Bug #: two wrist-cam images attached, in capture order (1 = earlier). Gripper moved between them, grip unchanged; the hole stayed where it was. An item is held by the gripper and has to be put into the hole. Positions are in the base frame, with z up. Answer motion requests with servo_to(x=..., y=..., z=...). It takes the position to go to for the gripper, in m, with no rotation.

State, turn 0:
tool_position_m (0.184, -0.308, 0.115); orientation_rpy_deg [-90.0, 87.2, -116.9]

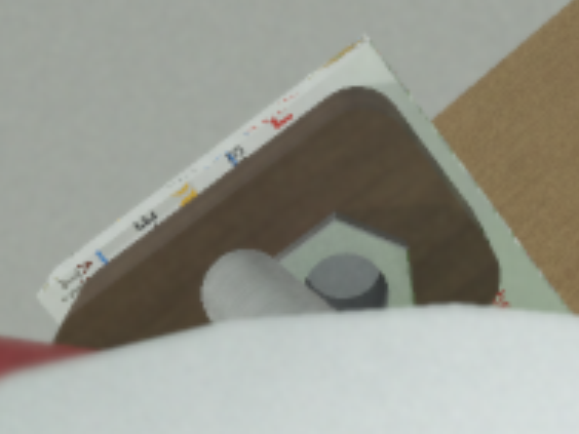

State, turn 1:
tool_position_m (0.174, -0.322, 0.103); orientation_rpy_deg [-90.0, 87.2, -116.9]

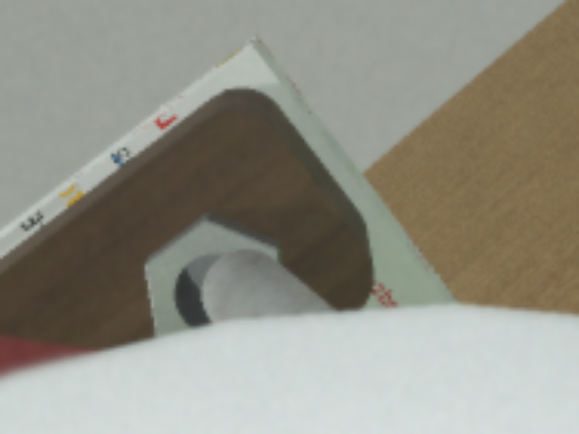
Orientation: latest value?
[-90.0, 87.2, -116.9]
